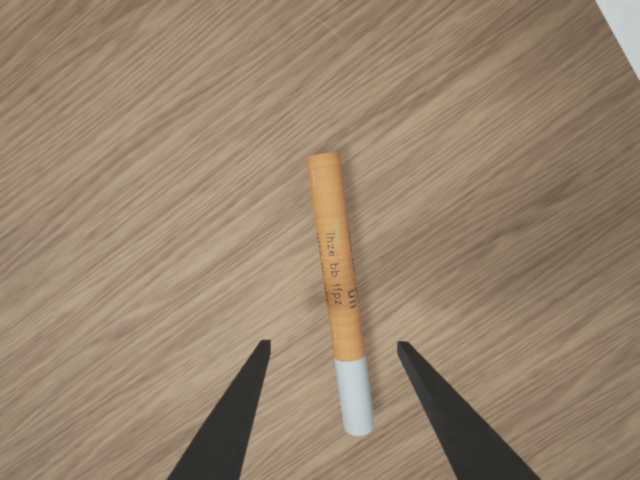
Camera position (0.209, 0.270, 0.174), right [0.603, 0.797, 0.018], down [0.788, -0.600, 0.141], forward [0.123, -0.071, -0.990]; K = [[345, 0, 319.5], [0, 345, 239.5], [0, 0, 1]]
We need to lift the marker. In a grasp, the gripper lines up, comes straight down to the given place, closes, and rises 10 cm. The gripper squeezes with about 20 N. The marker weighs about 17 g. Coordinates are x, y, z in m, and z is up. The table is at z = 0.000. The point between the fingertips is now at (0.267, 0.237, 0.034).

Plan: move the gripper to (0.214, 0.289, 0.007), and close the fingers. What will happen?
It's held firmly, and lifts cleanly.
